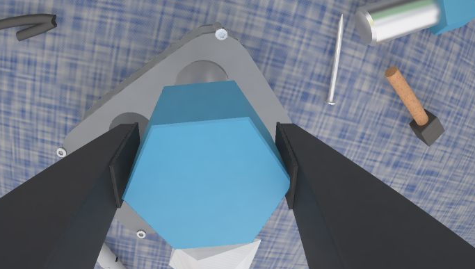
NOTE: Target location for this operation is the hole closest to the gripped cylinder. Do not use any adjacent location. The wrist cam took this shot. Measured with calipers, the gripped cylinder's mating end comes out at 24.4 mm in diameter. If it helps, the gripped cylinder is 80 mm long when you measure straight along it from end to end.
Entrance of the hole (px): (203, 85)
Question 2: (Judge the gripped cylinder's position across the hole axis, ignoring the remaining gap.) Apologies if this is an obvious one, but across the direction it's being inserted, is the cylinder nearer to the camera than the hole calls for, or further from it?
nearer
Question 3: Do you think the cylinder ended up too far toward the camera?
Yes
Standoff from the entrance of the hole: 13.3 mm
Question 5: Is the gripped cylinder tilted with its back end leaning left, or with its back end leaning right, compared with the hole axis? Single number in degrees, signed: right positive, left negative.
0.3
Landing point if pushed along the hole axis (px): (201, 79)
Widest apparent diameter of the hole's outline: 51 px
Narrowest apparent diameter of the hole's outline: 49 px
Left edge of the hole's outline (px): (177, 86)
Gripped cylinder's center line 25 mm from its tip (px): (202, 107)
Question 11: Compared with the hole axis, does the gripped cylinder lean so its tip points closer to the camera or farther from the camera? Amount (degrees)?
0.2° closer
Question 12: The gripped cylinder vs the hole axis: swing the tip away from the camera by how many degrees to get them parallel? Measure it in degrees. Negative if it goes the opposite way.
0.2
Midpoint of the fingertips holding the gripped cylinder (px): (207, 140)
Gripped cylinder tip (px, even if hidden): (201, 87)
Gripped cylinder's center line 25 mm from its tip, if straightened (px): (202, 106)
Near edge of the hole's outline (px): (202, 59)
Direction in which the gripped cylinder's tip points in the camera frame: [-0.07, -0.43, 0.90]
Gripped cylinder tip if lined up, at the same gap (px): (203, 93)
